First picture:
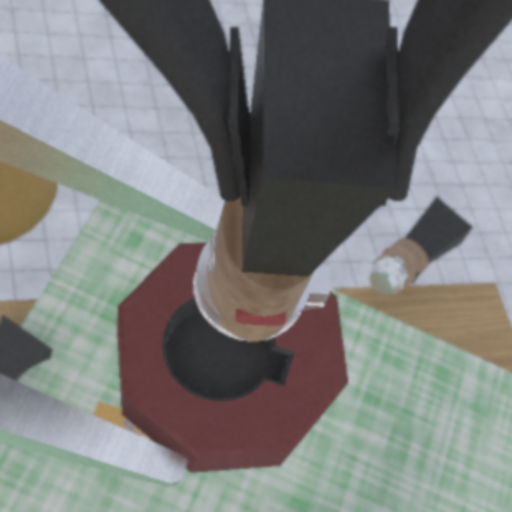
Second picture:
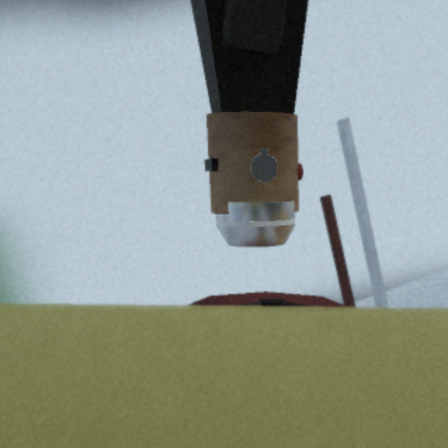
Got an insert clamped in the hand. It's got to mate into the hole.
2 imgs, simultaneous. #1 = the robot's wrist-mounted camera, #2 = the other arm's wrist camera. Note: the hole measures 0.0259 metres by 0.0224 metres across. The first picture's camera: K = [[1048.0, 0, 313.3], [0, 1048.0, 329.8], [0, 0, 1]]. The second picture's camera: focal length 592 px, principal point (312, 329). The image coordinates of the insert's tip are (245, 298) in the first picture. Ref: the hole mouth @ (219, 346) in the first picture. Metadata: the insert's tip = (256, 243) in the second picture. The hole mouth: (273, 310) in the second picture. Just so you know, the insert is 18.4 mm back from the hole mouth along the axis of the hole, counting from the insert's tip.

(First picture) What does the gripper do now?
Twist the insert 16° clockwise, as seen from its rear end. Move the insert 1.8 mm to the left and 4.7 mm toward the viewer. Then push it straight in.
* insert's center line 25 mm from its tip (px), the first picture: (266, 244)
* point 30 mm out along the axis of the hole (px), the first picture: (237, 295)
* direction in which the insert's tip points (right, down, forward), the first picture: [-0.21, 0.35, 0.91]
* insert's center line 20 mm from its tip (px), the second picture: (254, 168)
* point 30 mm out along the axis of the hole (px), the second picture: (274, 201)
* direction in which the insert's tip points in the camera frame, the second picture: [0.01, 0.97, 0.25]
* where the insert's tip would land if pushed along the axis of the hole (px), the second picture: (256, 309)
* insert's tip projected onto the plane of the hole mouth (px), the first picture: (234, 329)
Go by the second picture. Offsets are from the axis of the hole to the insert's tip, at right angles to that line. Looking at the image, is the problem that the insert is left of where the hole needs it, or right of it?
It's left of it.
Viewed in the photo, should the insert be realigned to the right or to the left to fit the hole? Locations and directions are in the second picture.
Right
